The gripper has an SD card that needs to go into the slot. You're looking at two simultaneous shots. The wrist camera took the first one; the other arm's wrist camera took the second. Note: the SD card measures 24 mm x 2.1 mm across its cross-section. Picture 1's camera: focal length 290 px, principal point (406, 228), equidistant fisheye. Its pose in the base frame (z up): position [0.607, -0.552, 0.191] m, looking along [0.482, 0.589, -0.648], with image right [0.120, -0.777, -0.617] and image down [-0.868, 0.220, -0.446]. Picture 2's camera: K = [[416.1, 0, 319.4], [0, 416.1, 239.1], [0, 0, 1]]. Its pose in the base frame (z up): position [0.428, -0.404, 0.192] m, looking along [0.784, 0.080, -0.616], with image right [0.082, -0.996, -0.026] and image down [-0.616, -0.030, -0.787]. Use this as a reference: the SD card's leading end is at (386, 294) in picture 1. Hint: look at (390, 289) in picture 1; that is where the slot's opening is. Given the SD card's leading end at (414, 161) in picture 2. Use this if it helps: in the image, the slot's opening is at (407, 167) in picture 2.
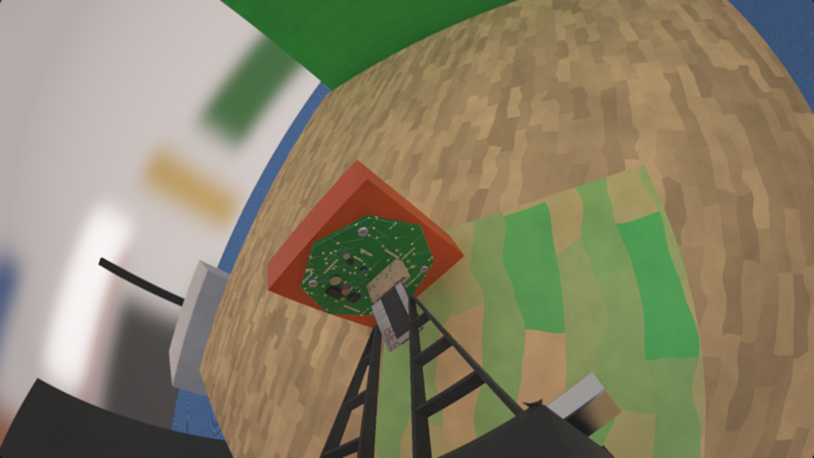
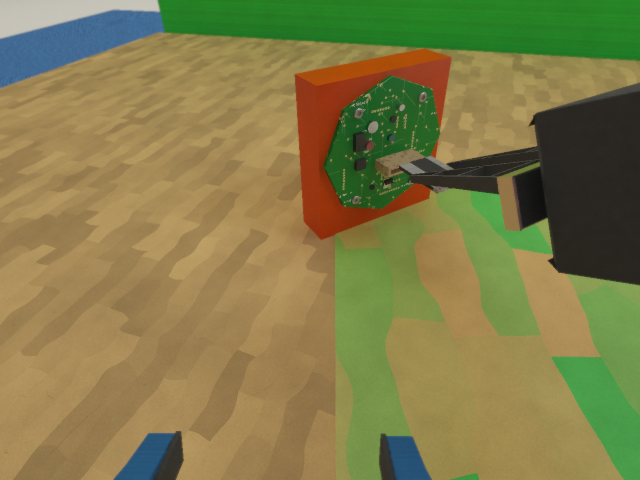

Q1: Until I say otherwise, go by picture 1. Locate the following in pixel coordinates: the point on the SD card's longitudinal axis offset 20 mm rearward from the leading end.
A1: (398, 322)
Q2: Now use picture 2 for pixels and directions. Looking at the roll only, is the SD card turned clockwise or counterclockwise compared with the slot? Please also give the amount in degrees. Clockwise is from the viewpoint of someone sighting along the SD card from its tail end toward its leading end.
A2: 1.2° clockwise
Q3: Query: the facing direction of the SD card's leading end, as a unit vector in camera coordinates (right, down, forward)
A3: [-0.51, -0.53, 0.68]
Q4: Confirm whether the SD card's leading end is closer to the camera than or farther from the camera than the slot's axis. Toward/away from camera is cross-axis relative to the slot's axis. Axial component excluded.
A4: closer
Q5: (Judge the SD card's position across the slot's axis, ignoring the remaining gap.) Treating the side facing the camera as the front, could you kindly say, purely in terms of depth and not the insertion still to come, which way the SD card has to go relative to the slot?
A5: Toward the back
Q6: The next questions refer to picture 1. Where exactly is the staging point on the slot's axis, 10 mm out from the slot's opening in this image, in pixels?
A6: (396, 302)
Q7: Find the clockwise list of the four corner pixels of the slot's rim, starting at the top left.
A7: (375, 301), (403, 276), (406, 277), (378, 302)
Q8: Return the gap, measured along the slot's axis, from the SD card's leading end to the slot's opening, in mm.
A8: 6.4
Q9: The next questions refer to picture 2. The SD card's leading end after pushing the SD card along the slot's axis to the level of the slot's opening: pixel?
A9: (407, 157)
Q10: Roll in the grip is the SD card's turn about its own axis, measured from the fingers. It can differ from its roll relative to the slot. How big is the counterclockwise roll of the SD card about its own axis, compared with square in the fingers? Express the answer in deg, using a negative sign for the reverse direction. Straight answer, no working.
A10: 0.0
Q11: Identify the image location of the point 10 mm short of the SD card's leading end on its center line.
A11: (426, 169)
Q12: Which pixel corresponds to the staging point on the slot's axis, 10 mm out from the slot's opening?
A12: (418, 173)
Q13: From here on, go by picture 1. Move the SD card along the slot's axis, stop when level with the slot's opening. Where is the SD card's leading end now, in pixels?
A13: (383, 286)
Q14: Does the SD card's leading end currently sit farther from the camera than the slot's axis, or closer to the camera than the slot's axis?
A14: closer
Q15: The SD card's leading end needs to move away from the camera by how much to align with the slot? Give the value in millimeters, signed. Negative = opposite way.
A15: 5.3
